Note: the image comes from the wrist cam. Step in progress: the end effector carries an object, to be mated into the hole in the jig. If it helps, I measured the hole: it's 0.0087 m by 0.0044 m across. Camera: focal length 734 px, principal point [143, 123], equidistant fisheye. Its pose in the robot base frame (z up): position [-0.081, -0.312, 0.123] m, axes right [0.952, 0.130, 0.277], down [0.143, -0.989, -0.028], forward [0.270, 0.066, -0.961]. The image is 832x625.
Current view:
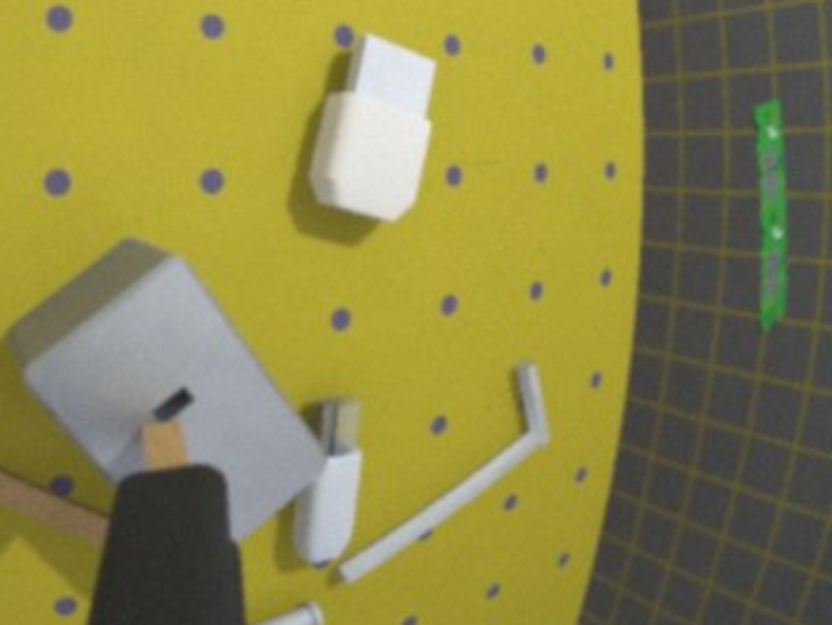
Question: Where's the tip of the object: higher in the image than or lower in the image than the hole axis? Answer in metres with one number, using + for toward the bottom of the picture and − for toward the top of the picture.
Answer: 0.0046

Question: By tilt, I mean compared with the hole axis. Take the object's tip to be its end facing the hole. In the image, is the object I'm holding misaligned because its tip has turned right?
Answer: Yes

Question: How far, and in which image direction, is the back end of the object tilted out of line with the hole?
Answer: 12° to the left

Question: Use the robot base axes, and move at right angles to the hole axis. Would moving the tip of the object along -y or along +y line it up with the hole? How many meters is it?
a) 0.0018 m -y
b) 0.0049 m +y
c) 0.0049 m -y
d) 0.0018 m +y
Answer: b

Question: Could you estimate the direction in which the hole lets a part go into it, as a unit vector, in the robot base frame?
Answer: [0.00, 0.00, -1.00]

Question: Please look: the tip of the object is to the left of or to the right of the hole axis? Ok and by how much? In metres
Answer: 0.0028 m left

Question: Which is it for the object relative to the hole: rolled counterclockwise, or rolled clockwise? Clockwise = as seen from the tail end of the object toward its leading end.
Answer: Clockwise

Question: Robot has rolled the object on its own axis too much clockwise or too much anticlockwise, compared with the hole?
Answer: clockwise

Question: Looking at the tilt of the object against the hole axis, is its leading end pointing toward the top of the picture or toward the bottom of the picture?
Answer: Up

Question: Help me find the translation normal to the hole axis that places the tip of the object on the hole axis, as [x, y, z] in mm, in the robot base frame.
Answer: [2.2, 4.9, 0.0]

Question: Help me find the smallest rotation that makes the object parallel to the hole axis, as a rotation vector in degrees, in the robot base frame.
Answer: [-10, 11, 0]

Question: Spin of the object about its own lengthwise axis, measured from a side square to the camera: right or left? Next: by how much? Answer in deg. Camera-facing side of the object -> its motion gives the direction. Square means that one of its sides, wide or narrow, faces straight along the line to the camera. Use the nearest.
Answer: 2° left

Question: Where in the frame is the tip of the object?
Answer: [162, 429]

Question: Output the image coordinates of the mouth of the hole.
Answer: [173, 405]

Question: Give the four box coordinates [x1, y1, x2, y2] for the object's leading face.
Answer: [141, 418, 182, 439]

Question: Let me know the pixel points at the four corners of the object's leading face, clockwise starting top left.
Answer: [141, 426], [179, 418], [182, 432], [145, 439]

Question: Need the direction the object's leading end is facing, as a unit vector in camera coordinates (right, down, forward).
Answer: [-0.07, -0.12, 0.99]

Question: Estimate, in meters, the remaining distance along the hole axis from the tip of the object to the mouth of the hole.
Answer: 0.0012 m

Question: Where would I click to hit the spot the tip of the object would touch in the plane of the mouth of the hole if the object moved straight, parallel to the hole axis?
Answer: [160, 427]

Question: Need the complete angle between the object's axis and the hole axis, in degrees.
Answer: 15
